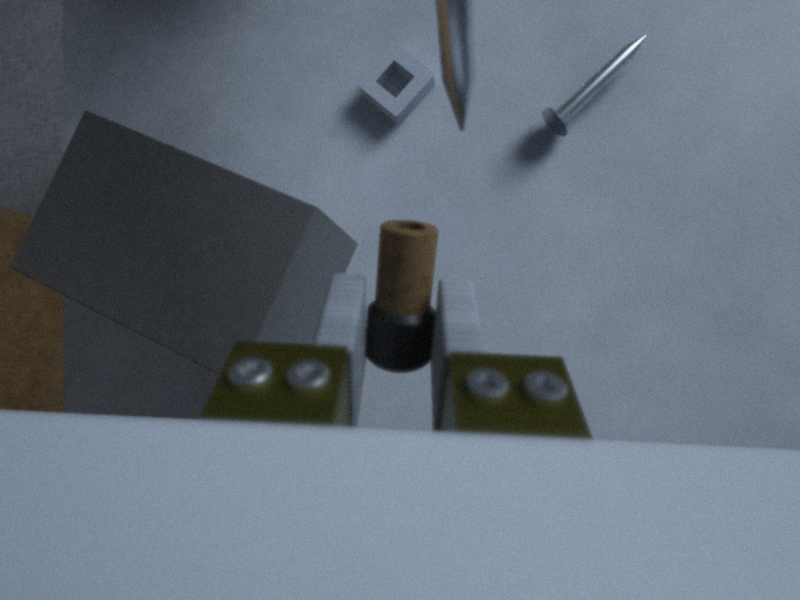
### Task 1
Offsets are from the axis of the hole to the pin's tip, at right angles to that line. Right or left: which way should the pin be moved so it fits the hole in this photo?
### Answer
left
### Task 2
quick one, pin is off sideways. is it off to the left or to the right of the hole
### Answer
to the right
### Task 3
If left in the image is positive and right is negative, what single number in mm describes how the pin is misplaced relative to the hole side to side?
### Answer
-8.0 mm
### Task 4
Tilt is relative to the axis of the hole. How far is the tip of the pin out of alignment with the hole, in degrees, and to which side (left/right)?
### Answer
11.4 degrees, right
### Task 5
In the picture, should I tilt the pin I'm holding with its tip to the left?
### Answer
Yes
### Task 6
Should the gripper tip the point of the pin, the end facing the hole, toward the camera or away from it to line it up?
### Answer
Toward the camera
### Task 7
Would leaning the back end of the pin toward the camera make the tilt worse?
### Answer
Yes
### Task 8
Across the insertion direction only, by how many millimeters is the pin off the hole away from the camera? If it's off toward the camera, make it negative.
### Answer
-2.3 mm
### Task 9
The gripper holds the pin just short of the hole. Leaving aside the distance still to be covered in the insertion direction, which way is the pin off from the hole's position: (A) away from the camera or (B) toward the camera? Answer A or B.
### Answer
B
